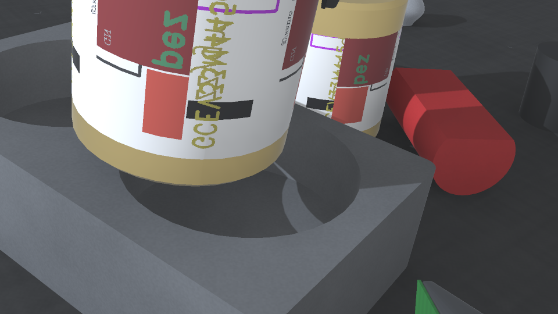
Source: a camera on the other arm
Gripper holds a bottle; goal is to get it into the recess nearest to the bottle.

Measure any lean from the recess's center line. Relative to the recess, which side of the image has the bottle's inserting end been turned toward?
Left
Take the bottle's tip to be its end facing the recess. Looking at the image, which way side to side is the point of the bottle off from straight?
Left
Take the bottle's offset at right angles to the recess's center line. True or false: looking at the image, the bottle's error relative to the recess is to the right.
False
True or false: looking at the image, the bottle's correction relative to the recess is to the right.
True
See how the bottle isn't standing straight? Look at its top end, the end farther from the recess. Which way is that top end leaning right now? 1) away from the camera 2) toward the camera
2
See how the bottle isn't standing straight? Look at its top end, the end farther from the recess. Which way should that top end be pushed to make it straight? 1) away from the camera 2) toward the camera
1
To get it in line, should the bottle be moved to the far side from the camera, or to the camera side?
To the camera side, 7 mm.
